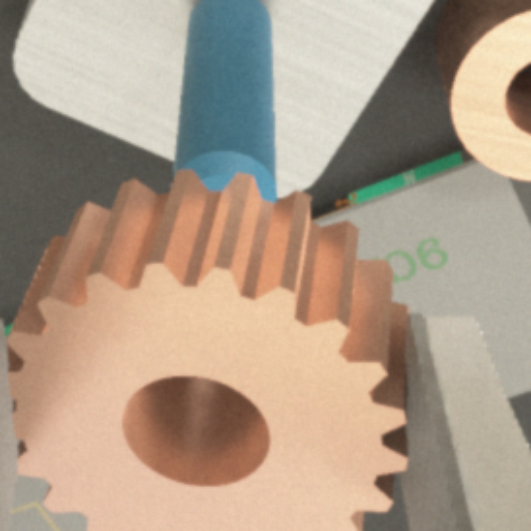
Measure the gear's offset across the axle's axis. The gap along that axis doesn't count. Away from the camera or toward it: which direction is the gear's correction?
Away from the camera.
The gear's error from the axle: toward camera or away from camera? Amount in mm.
Toward camera, 4.9 mm.
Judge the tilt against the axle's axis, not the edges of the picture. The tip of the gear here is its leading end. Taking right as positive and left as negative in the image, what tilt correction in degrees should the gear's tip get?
-7°
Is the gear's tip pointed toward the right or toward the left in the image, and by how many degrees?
Toward the right, 7°
